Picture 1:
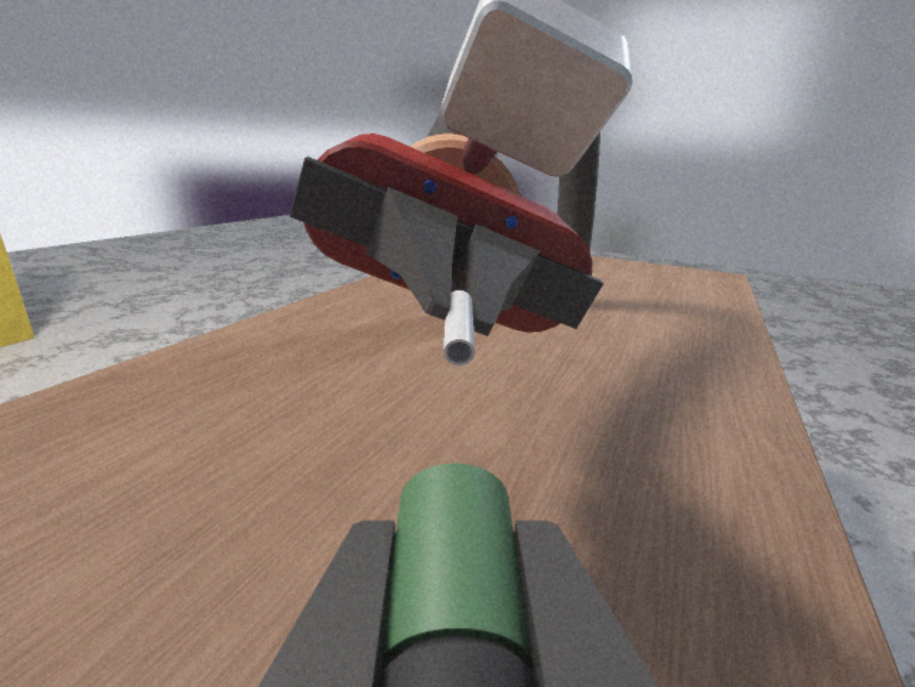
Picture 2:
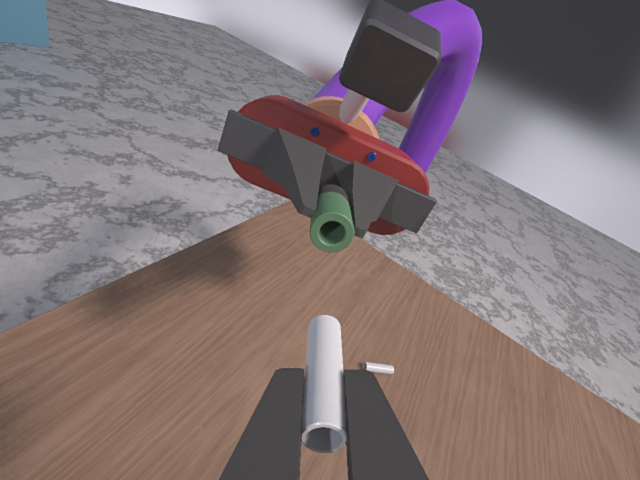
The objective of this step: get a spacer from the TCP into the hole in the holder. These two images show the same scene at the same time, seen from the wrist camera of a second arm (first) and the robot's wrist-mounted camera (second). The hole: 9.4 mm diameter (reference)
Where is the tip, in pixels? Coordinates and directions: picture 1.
(459, 352)

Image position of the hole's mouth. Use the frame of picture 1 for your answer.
(454, 500)

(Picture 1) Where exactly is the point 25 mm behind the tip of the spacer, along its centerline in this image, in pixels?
(459, 305)

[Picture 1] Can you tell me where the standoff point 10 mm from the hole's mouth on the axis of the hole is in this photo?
(453, 453)

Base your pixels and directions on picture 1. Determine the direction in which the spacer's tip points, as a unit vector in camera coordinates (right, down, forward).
[-0.02, 0.53, -0.85]

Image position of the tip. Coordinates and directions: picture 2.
(324, 327)

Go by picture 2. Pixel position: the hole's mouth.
(331, 233)

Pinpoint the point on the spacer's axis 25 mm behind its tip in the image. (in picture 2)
(323, 427)

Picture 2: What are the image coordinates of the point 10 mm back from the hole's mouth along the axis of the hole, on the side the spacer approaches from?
(332, 246)

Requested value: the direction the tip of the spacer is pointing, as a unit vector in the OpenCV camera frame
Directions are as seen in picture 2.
[0.04, -0.42, 0.91]

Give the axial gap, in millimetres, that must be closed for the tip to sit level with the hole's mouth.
47.4 mm

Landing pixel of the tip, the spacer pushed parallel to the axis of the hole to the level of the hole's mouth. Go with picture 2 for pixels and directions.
(323, 238)

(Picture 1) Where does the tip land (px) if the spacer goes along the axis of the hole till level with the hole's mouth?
(466, 514)

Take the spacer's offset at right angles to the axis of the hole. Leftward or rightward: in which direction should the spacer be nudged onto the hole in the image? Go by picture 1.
Leftward

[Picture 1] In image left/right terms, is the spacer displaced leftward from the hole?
No

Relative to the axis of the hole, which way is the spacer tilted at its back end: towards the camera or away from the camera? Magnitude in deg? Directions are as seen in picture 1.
towards, 1°

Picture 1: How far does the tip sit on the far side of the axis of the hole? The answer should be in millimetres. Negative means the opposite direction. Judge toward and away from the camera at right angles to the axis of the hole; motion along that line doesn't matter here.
3.2

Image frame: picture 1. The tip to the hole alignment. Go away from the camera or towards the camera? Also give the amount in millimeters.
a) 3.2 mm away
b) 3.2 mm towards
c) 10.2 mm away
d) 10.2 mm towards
b

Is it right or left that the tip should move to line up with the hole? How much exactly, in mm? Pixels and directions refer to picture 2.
right, 3.0 mm

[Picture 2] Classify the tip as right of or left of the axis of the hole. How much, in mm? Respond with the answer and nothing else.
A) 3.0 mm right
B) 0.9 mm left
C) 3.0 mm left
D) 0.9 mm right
C
